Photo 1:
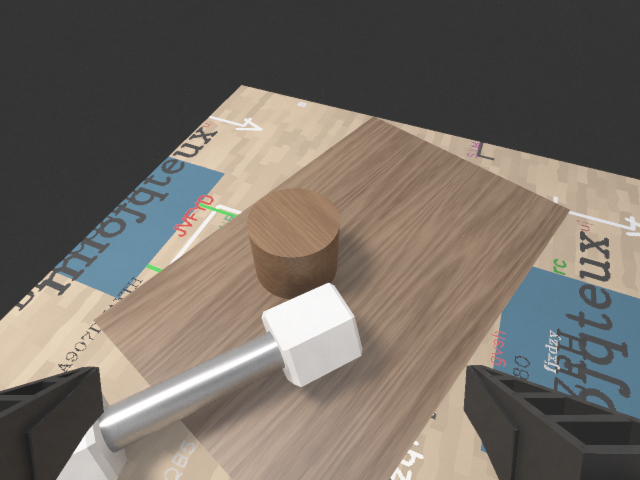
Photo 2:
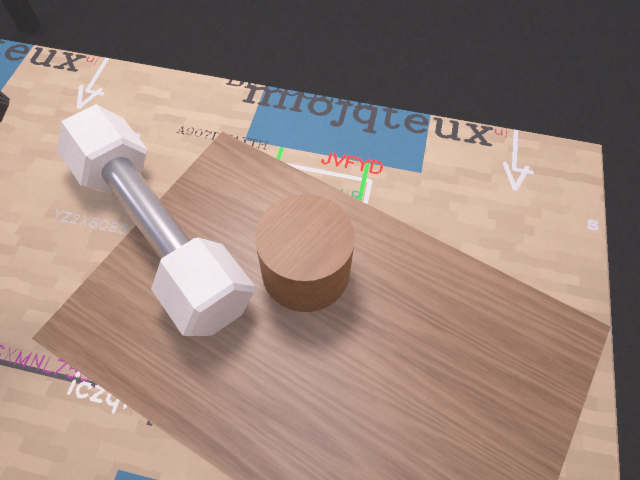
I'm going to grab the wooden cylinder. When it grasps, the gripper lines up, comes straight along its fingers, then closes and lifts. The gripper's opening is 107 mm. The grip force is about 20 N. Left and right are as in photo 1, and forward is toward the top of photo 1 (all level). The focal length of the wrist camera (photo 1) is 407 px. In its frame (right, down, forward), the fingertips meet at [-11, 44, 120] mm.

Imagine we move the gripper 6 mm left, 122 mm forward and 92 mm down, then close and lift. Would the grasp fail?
Yes

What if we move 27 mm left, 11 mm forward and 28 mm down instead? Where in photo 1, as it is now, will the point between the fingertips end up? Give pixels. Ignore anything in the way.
[216, 385]

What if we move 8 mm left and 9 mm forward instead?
[260, 358]
